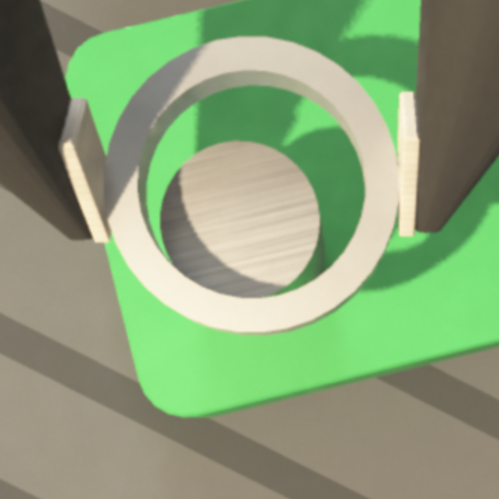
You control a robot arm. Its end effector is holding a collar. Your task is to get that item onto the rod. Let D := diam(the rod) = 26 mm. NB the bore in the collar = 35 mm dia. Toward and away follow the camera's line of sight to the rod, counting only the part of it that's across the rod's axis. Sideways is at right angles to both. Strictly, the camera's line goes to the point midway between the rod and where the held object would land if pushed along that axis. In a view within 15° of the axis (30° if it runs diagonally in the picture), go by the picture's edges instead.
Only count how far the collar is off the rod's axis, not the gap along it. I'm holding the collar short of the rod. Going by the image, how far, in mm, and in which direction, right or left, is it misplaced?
4.3 mm, right
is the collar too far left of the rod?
no
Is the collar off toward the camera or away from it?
away
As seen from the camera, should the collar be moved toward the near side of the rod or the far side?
near
